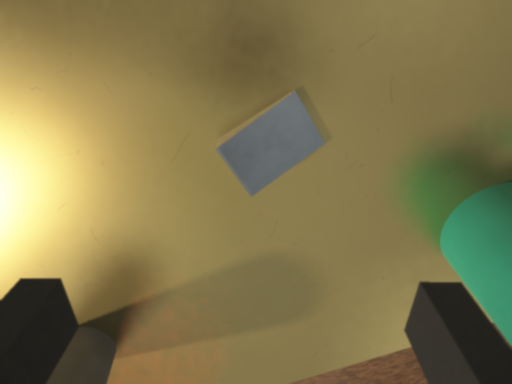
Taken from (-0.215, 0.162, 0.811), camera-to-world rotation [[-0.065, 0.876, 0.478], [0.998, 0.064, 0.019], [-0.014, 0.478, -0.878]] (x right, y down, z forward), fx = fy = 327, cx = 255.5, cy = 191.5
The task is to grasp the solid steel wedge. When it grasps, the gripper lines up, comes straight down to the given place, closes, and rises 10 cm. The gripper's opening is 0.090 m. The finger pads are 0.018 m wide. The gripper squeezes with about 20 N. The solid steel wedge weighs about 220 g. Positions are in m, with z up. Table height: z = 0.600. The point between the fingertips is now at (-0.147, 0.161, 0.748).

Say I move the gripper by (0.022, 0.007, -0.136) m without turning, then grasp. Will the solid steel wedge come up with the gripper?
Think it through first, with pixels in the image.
Open fingertips: (194, 167) and (329, 168)
Their height above the table: 0.013 m
Way in: clear.
The fingers overlap it by 0.007 m from their tips.
They meet a corner or a slope.
That's too steep for friction to hold.
Answer: No.
